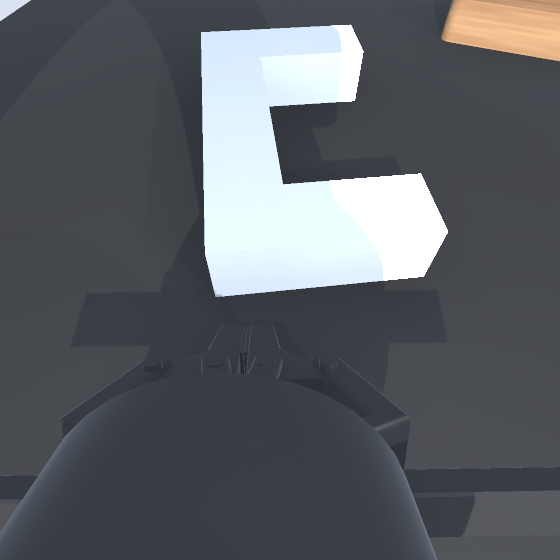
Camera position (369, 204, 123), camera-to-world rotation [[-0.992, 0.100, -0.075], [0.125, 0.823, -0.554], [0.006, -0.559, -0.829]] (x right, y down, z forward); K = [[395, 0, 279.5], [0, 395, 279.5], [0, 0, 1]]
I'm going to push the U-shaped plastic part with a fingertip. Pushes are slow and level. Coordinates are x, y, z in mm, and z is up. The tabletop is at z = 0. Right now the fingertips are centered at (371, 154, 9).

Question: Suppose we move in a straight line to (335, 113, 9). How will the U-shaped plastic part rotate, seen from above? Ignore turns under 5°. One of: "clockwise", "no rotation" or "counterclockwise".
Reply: counterclockwise

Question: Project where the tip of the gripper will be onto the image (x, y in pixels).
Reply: (336, 239)

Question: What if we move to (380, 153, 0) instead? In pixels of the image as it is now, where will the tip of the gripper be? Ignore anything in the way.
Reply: (222, 363)

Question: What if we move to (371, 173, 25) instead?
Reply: (250, 394)

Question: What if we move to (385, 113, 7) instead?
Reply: (201, 254)
